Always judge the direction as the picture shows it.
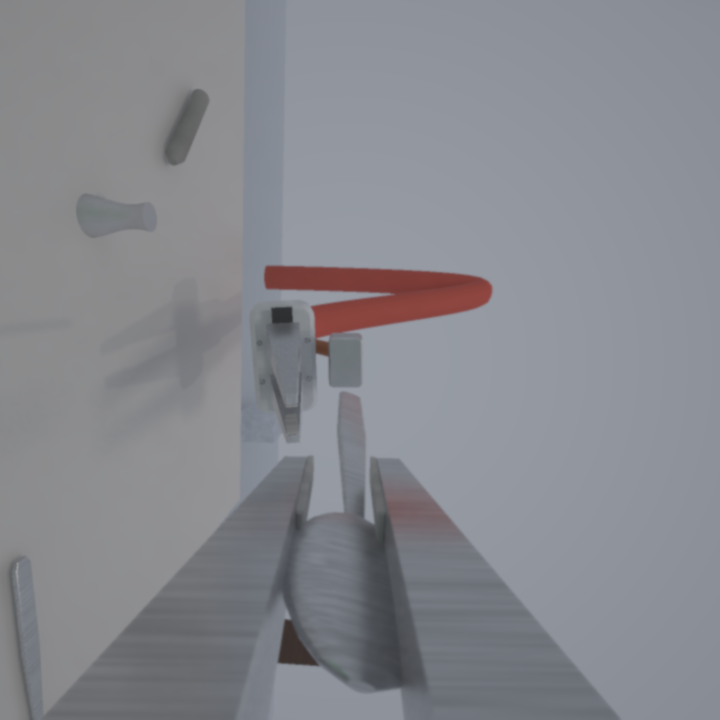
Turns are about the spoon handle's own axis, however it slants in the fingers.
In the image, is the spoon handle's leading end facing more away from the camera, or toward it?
Away
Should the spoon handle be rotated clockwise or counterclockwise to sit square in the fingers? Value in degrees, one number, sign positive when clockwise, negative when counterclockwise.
-19
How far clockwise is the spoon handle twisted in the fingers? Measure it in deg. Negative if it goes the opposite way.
19
